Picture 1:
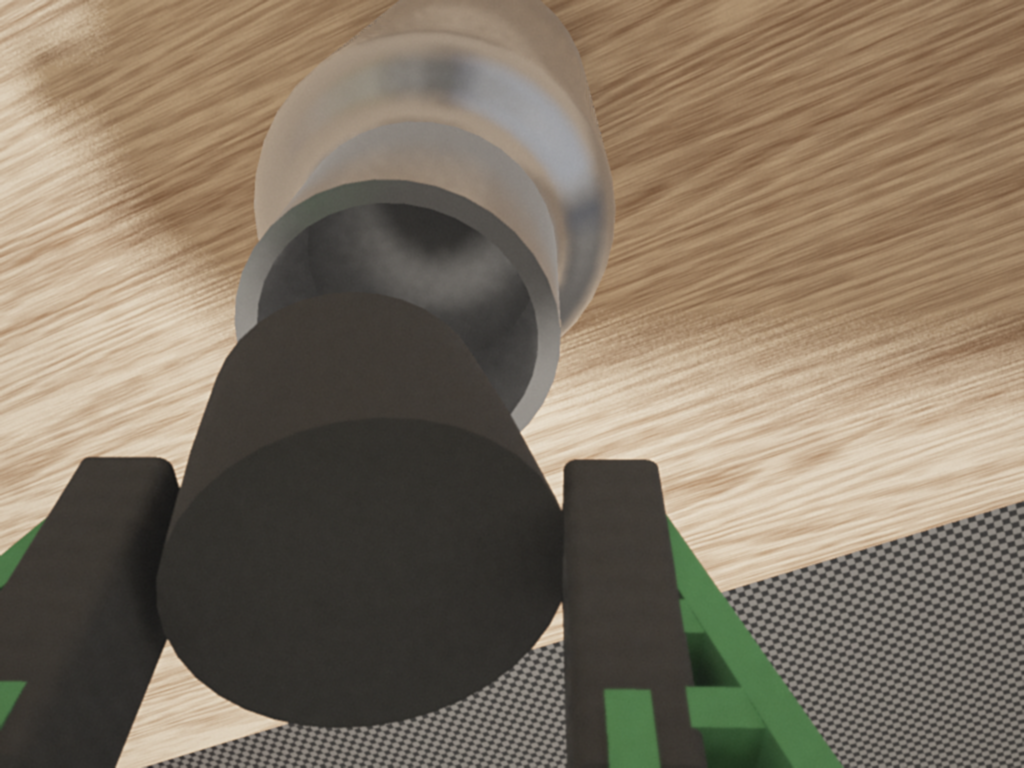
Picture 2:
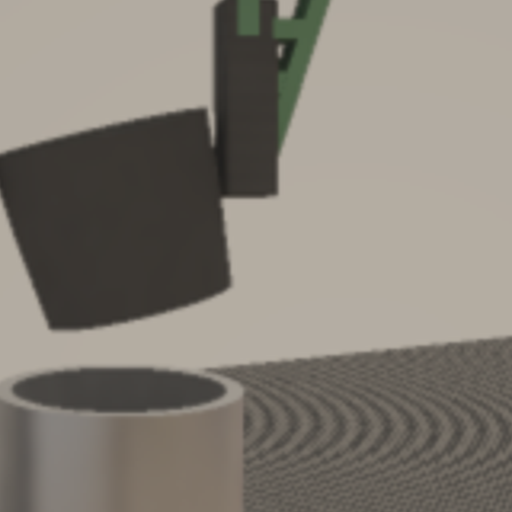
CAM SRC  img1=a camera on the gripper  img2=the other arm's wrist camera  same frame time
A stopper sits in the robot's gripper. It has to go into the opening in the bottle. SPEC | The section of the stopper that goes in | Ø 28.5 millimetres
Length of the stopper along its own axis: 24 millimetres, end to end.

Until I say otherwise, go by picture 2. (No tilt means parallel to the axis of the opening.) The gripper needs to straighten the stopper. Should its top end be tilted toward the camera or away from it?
toward

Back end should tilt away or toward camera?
toward

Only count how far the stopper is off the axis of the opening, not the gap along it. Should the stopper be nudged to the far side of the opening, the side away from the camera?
No

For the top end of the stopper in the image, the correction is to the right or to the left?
right

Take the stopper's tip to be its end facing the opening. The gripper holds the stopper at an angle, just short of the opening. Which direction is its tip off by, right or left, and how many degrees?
Right, 14 degrees

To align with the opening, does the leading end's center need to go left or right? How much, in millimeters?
2.8 mm left
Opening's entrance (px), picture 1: [397, 340]
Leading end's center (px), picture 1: [351, 414]
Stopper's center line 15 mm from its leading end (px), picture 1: [364, 513]
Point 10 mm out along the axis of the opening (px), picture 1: [383, 385]
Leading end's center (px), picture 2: [140, 306]
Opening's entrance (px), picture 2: [119, 389]
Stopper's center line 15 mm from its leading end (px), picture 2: [113, 198]
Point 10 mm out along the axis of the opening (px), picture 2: [119, 316]
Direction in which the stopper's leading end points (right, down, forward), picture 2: [0.22, 0.95, 0.23]
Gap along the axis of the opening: 11.0 mm
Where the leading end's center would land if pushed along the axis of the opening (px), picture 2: [140, 384]
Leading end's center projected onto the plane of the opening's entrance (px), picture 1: [370, 363]

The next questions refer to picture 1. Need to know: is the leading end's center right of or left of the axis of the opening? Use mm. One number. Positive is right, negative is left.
-2.0

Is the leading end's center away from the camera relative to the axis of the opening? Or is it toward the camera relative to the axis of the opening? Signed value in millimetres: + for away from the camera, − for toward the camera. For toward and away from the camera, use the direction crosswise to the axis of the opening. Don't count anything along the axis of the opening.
3.6
